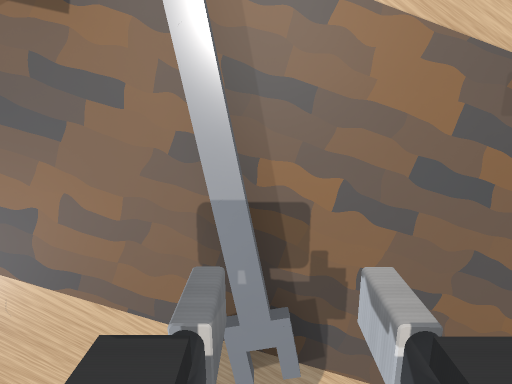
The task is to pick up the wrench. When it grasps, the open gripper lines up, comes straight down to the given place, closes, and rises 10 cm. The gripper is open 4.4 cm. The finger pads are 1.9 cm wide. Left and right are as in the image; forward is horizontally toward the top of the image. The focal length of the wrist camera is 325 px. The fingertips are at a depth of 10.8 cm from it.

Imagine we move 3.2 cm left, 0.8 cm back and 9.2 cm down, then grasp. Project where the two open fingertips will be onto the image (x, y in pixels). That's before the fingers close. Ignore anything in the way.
[189, 223] and [261, 223]

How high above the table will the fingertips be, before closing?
0.6 cm

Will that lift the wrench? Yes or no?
Yes

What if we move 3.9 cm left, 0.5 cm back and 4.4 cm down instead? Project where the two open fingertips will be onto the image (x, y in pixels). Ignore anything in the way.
[152, 252] and [246, 252]

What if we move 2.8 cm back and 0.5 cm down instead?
[229, 354] and [349, 355]
